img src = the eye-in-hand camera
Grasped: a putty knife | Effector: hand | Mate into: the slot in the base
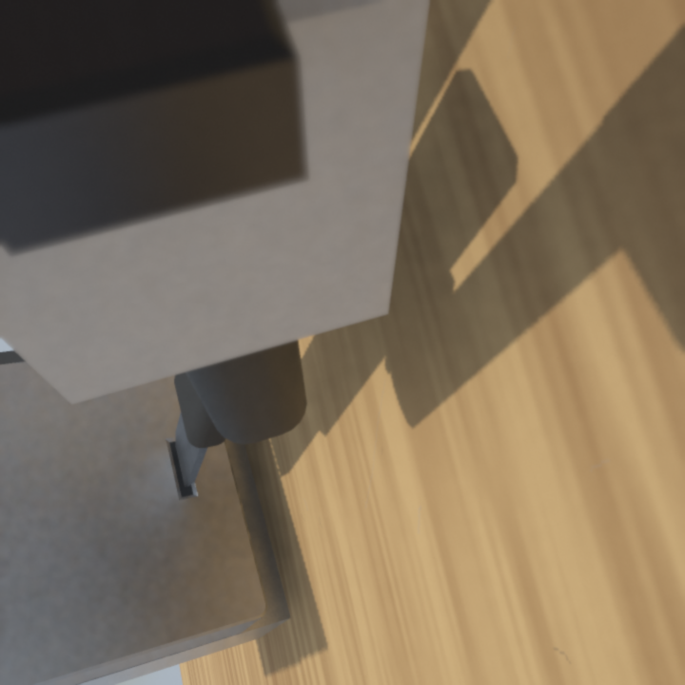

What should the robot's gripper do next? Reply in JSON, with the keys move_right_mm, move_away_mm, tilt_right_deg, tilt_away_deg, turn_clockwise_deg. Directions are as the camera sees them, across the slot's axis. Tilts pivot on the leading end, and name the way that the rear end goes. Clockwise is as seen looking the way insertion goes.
{"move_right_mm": 0.0, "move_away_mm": 0.0, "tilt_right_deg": 0, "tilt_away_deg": 0, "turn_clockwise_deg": 0}
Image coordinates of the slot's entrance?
(181, 467)
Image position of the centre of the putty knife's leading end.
(181, 466)
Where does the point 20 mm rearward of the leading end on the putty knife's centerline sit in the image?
(190, 438)
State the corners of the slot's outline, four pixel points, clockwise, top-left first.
(169, 441), (181, 438), (194, 493), (181, 496)
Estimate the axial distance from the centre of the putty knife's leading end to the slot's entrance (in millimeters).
1
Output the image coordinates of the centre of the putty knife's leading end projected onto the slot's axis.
(181, 466)
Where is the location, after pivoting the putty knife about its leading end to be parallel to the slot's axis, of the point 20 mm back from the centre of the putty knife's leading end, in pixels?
(190, 438)
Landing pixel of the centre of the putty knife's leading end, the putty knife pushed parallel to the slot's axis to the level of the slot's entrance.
(181, 467)
